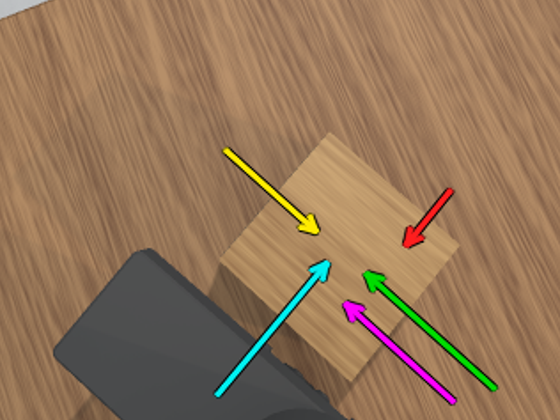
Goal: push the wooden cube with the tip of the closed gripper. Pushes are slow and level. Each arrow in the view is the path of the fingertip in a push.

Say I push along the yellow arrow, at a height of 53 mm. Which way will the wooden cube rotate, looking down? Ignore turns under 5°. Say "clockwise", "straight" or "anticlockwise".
straight
